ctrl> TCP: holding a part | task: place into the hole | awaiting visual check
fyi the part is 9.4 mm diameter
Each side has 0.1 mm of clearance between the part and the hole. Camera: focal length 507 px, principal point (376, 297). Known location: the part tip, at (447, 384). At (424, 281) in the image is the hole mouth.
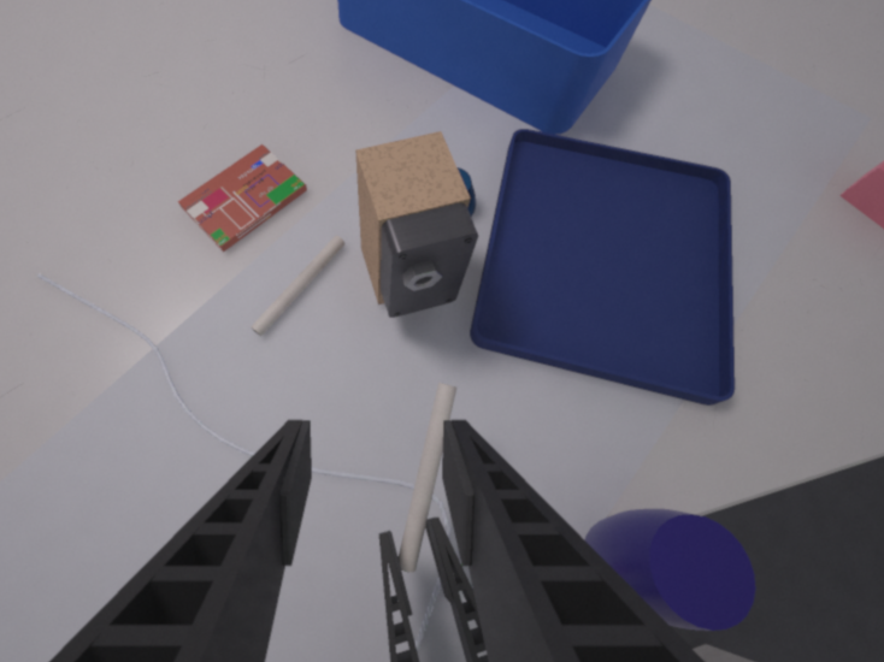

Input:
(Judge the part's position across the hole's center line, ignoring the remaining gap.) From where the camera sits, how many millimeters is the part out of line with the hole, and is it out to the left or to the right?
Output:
6 mm, to the left
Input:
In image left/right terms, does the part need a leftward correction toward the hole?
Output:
No
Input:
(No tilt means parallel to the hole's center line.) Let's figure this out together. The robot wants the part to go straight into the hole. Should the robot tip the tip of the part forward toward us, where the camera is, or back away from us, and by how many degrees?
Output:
Back away from us, 12 degrees.
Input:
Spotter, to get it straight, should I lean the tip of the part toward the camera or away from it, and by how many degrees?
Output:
Away from the camera, 12°
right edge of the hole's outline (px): (432, 278)
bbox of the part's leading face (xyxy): [438, 382, 457, 387]
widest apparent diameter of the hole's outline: 18 px
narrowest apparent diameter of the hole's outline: 7 px
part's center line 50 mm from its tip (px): (424, 487)
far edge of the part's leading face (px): (448, 385)
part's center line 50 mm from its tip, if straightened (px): (483, 489)
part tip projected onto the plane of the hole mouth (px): (414, 287)
